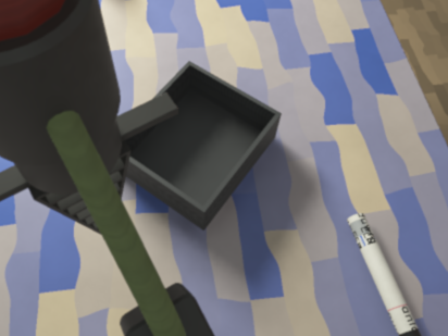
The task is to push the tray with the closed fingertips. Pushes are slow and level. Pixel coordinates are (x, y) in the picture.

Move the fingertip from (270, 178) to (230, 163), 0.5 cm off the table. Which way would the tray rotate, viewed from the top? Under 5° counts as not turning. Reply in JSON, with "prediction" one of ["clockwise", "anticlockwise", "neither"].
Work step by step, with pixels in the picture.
In the picture, it goes mostly left.
The center of mass is at (196, 144). Projected to the push's height, it's at (196, 150).
The push's line passes through the center of mass.
Pushing left, through the center of mass, slides it with almost no turn.
Answer: {"prediction": "neither"}
